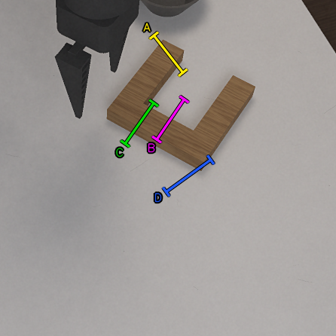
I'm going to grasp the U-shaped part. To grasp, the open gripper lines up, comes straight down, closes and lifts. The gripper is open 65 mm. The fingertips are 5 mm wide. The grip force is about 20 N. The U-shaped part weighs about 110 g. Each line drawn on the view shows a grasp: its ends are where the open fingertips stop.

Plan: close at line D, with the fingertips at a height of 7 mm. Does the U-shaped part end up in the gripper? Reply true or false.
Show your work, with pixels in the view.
Open fingertips: [166, 191] and [210, 159]
Way in: a finger hits the U-shaped part at [210, 151].
Answer: false
